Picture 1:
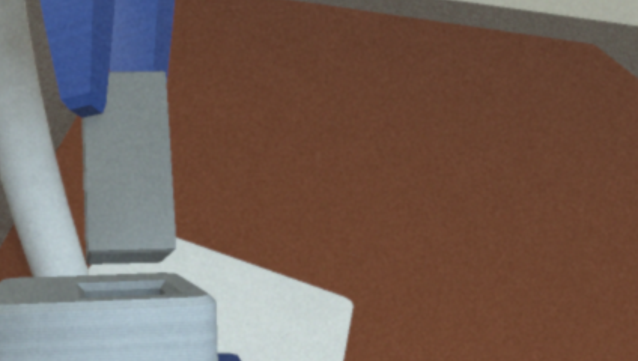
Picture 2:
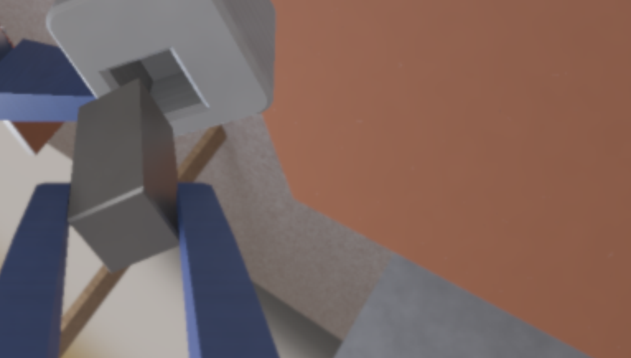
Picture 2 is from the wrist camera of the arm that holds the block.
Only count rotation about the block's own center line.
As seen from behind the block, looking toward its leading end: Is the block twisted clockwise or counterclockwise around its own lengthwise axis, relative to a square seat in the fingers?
counterclockwise

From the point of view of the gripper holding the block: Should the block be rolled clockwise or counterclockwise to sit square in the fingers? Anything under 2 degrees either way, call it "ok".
clockwise

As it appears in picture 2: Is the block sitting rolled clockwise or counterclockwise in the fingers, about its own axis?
counterclockwise
